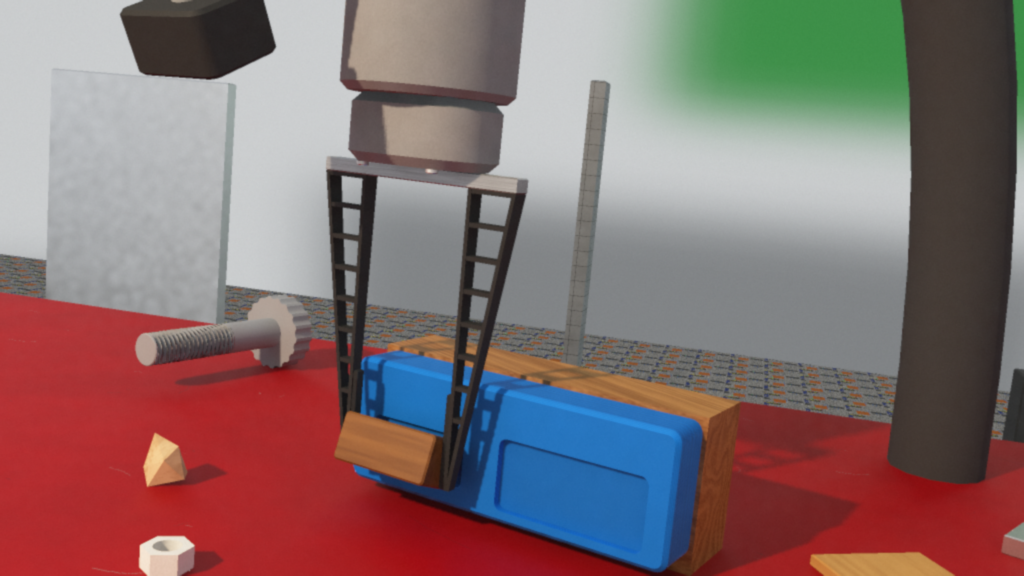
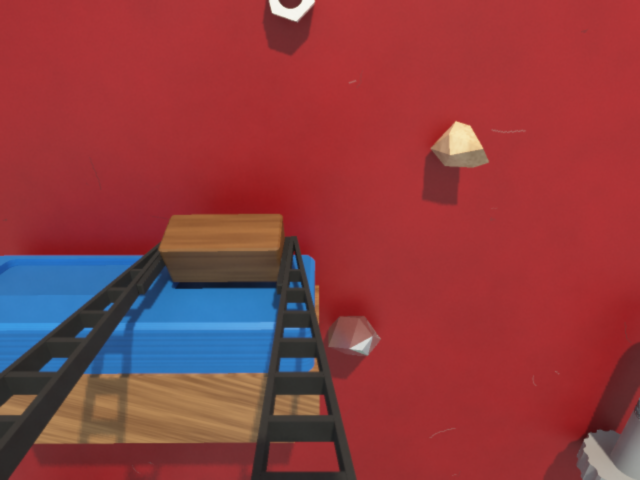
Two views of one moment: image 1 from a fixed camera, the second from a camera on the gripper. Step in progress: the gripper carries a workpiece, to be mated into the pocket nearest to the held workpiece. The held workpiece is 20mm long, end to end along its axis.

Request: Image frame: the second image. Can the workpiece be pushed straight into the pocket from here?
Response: No. Swing the workpiece's tail end 5.6° right and 19.1° to the far side, pivoting on its leading end. Then slide it straight in.

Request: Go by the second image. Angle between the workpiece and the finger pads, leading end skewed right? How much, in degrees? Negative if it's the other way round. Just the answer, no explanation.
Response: +0.7
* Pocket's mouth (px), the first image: (417, 450)
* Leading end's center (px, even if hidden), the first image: (409, 453)
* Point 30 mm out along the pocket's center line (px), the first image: (372, 465)
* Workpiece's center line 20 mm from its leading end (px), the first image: (382, 447)
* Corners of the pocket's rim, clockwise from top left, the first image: (375, 413), (464, 438), (460, 488), (372, 461)
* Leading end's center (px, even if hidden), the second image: (231, 263)
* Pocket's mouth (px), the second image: (232, 274)
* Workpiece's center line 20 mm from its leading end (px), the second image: (222, 231)
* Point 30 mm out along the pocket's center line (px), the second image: (225, 211)
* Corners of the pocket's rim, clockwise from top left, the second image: (185, 262), (288, 262), (284, 288), (169, 288)
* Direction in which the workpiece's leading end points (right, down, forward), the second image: [0.01, 0.70, 0.72]
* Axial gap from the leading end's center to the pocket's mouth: 5.5 mm
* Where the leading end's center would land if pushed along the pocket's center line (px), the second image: (232, 274)
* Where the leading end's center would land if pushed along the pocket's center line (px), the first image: (417, 450)
